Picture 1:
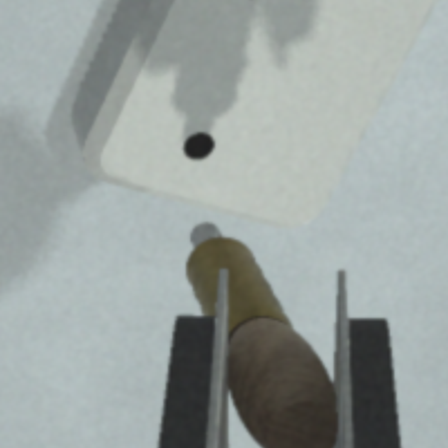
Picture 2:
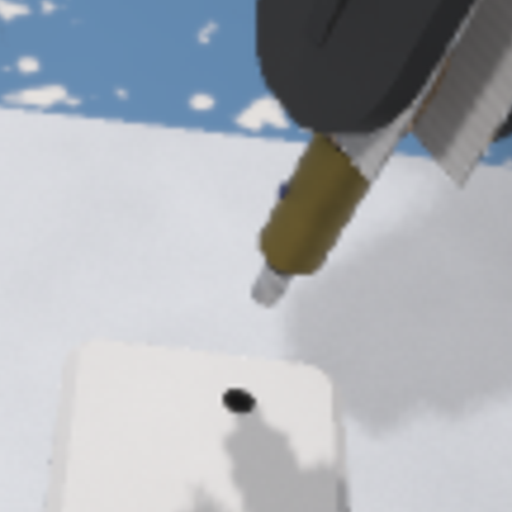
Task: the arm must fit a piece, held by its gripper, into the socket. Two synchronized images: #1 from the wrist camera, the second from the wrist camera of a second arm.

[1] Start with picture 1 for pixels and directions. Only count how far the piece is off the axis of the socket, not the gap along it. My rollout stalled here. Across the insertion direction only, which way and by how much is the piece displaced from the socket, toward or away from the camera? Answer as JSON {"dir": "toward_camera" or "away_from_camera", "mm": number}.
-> {"dir": "away_from_camera", "mm": 2.5}

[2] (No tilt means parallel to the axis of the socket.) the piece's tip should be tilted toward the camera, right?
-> yes

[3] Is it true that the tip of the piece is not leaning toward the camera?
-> Yes

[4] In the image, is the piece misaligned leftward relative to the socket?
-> Yes
